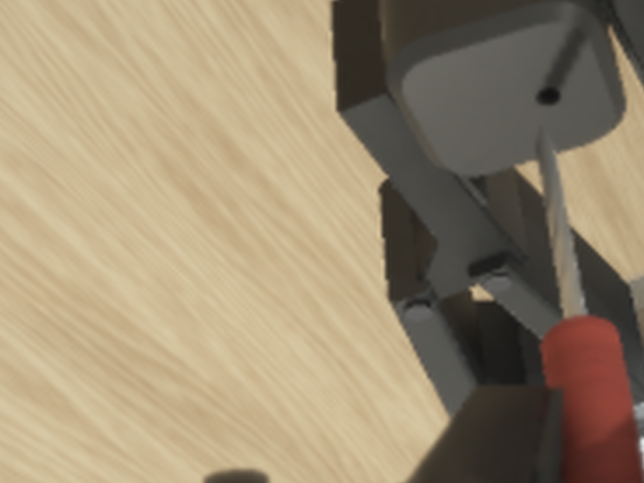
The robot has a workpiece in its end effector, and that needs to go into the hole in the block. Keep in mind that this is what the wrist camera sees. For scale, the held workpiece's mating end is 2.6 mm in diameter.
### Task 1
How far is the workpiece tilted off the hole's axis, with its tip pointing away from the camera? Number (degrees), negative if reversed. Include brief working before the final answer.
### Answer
If it were straight, the workpiece would be seen about 47° from end-on
It's seen about 41° from end-on
Its tail end leans 47 - 41 = 6° towards the camera, so its tip points away from the camera
Answer: +6

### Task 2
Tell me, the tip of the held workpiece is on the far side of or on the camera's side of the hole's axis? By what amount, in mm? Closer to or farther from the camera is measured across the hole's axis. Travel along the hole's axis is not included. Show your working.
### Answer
Tip at [541, 127], hole at [548, 97]
Gap along the axis ≈ 3.0 mm
Pushed straight in, it lands at [538, 111]
Its miss has a component of 12.0 px away from the camera
Scale that way ≈ 5.22 px/mm
Offset = 12.0 / 5.22 = 2.3 mm
Answer: far side, 2.3 mm
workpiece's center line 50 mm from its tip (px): [595, 429]
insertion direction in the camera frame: [-0.17, -0.81, 0.56]
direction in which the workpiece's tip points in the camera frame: [-0.16, -0.74, 0.65]
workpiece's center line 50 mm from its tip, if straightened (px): [600, 455]
